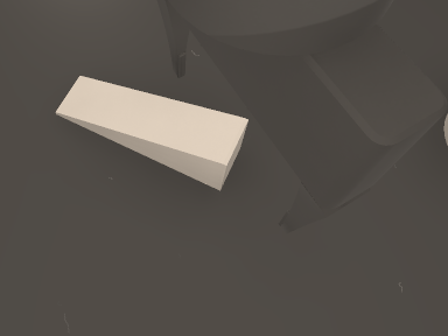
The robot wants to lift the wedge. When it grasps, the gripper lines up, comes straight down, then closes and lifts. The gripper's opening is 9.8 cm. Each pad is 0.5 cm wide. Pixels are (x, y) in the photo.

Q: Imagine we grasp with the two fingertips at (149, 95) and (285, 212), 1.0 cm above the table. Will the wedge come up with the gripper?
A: No
